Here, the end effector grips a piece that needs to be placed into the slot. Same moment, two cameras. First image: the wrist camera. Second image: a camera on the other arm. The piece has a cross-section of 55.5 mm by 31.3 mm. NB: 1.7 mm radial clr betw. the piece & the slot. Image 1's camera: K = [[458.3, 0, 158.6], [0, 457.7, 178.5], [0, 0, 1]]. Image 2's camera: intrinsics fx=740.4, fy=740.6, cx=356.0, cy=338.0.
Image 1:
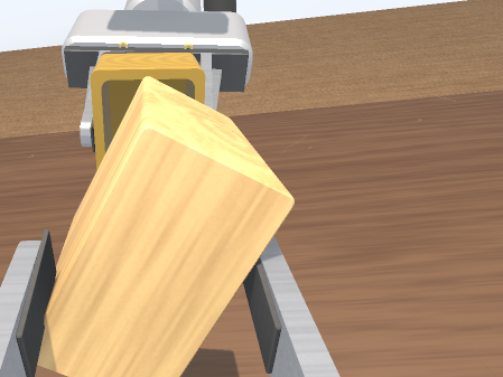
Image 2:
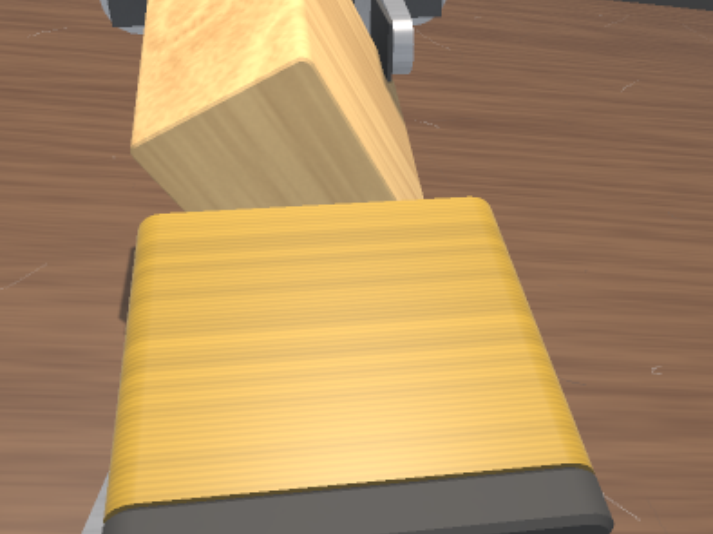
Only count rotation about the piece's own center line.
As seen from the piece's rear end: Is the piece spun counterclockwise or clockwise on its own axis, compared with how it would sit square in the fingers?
clockwise
